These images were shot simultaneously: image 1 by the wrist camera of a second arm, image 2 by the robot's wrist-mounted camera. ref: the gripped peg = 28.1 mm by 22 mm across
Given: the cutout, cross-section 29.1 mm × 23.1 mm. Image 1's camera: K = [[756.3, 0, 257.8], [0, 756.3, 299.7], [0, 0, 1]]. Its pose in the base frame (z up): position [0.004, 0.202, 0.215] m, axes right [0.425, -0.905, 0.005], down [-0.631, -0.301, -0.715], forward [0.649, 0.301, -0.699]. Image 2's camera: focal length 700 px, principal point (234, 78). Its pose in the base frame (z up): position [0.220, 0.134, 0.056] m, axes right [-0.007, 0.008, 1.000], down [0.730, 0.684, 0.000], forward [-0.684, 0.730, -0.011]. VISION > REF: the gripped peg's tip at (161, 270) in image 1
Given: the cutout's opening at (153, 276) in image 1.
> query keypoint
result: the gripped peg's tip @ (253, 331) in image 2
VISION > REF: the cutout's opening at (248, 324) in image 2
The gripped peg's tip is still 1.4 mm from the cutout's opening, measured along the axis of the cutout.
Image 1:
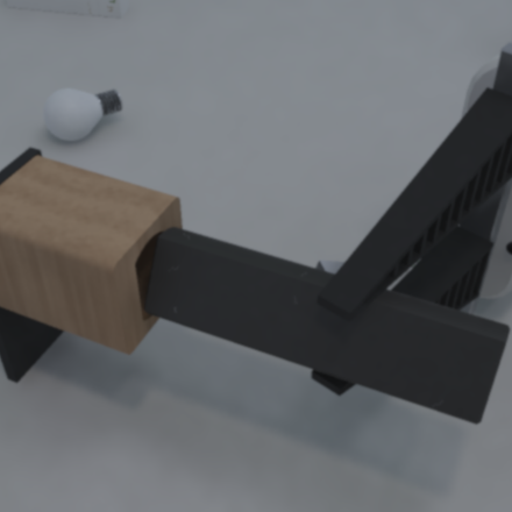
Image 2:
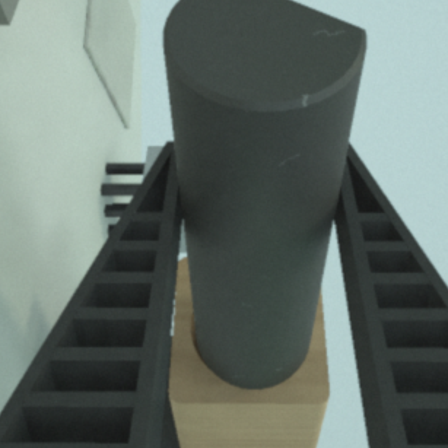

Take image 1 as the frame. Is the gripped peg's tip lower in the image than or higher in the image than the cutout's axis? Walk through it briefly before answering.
Leading end at (161, 270), cutout at (153, 276)
Gap along the axis ≈ 1.4 mm
Pushed straight in, it lands at (157, 268)
Its miss has a component of 8.2 px toward the top of the picture
Scale that way ≈ 3.25 px/mm
Offset = 8.2 / 3.25 = 2.5 mm
Answer: higher

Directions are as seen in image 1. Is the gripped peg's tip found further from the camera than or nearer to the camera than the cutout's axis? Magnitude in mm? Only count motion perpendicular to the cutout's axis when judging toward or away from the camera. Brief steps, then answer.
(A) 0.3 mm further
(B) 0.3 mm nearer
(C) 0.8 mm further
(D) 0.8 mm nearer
Image 1: leading end at (161, 270), cutout at (153, 276)
Image 2: leading end at (253, 331), cutout at (248, 324)
Let g be the gap along the axis, d the offset away from image 1's camera, and s the offset downward in image 1
s ≈ -2.5 mm
In image 1 it looks 1.6 mm out along the axis: 0.9 g + 0.43 d = 1.6
In image 2 it looks -1.6 mm out along the axis: 0.4 g - 0.63 d + 0.66 s = -1.6
Solving: g = 1.4 mm, d = 0.8 mm
Answer: C

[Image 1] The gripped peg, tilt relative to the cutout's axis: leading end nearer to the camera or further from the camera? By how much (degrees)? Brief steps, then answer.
If it were straight, the gripped peg would be seen about 65° from end-on
It's seen about 65° from end-on
Its tail end leans 65 - 65 = 0°
Answer: 0 degrees

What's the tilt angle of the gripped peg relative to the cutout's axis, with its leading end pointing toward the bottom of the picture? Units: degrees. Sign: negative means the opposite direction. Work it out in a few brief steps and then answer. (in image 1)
Leading end at (161, 270)
50 mm back along its center line: (313, 318)
If it were straight, that would be at (311, 320)
The difference has a component of 2.5 px toward the top of the picture
At about 3.47 px/mm, that's 2.5 / 3.47 = 0.7 mm
Its tail end leans asin(0.7 / 50) = 1° that way, so its leading end points toward the bottom of the picture
Answer: 1

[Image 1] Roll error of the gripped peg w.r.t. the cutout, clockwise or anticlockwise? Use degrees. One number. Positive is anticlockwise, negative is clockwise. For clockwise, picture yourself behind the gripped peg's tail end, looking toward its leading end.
-32

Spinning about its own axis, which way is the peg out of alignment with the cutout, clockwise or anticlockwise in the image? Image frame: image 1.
It's out clockwise.

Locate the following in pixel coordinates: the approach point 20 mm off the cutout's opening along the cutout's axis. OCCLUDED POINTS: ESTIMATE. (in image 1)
(211, 295)

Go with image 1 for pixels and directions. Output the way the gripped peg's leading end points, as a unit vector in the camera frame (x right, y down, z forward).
[-0.91, -0.29, 0.29]

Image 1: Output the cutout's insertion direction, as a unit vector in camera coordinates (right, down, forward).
[-0.91, -0.30, 0.30]

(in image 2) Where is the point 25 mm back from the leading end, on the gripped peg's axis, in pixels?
(255, 285)

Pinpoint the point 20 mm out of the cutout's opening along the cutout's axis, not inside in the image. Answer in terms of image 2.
(249, 287)

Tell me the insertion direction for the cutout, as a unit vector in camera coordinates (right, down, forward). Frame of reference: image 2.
[0.01, 0.68, 0.73]

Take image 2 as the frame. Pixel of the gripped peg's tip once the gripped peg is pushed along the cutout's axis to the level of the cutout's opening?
(253, 334)
